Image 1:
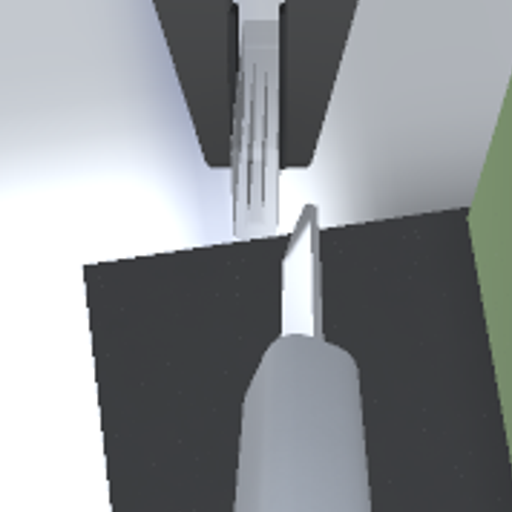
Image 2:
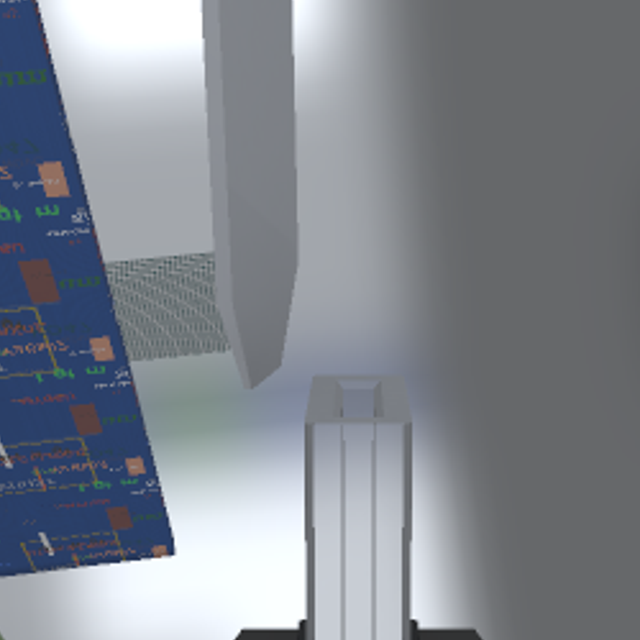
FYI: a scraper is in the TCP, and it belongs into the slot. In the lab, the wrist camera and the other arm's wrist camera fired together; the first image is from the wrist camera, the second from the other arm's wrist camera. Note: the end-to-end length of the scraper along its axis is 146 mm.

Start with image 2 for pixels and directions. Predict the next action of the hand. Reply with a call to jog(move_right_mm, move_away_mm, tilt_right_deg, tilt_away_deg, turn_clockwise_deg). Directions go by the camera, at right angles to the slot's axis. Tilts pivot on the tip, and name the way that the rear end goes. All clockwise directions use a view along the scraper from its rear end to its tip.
jog(7.3, -4.6, 1, 13, -24)
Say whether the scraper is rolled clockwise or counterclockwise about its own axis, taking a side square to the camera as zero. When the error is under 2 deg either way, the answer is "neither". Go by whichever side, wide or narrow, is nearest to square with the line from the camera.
Clockwise
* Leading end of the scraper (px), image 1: [300, 218]
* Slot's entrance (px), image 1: [254, 194]
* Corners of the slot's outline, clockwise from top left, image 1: [246, 162], [261, 162], [262, 225], [248, 225]
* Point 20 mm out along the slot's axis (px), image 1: [251, 259]
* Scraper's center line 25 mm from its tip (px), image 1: [300, 271]
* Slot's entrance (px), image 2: [358, 397]
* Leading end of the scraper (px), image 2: [262, 377]
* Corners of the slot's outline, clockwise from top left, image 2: [343, 381], [373, 381], [375, 415], [341, 415]
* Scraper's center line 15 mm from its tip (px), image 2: [256, 192]
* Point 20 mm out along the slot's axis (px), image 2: [358, 127]
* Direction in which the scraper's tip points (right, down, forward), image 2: [0.00, 0.92, 0.39]
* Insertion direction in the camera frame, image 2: [0.00, 0.98, 0.18]
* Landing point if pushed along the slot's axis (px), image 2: [263, 385]
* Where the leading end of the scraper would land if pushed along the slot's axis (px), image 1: [300, 216]
